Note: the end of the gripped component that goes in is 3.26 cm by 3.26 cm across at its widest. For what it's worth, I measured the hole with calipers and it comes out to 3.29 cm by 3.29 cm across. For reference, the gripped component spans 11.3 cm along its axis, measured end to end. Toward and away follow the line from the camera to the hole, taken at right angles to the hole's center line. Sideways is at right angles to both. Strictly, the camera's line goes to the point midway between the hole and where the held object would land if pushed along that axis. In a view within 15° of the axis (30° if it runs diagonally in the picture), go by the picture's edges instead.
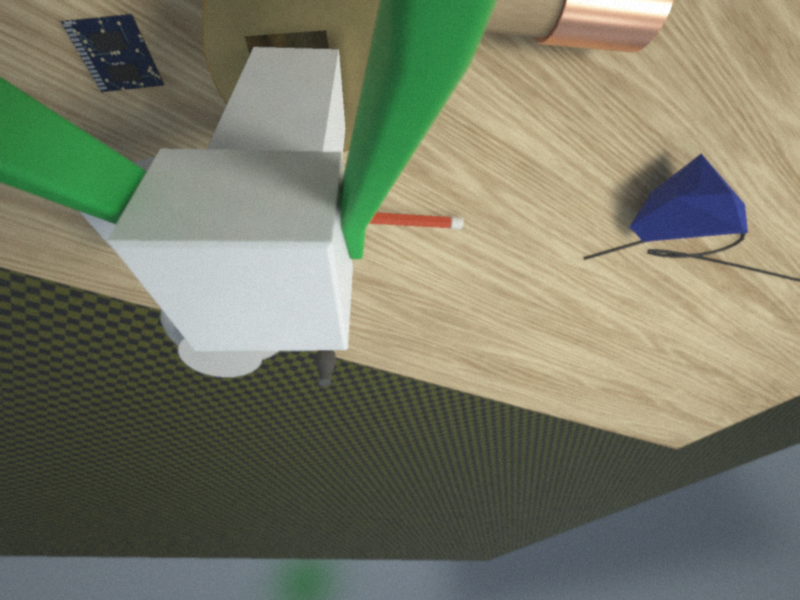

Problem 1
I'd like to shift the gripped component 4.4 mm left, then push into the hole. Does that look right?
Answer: No. Tilt the gripped component's tail end 9 degrees closer to the camera, pivoting on its tip. Turn it 4 degrees counterclockwise, as seen from its tail end. Then make that move, and push it straight in.
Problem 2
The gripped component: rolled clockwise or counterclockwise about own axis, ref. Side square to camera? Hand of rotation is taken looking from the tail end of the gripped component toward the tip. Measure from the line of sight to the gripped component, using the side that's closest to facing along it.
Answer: Counterclockwise
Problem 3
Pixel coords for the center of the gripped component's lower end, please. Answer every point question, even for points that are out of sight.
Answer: (303, 90)
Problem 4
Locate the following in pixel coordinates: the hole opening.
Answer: (295, 77)
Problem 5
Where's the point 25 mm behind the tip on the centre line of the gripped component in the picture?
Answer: (295, 121)
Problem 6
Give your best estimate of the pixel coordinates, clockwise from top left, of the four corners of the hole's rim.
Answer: (244, 36), (326, 30), (338, 113), (267, 119)
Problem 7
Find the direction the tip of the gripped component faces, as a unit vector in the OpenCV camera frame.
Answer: [-0.03, -0.81, 0.59]
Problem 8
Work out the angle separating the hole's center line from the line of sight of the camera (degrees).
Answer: 17
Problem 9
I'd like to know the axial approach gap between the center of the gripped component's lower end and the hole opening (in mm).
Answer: 9.3
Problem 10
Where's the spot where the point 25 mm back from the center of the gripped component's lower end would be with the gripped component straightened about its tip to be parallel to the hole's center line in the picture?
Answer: (299, 112)
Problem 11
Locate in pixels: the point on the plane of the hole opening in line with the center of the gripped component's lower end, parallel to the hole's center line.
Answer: (304, 82)
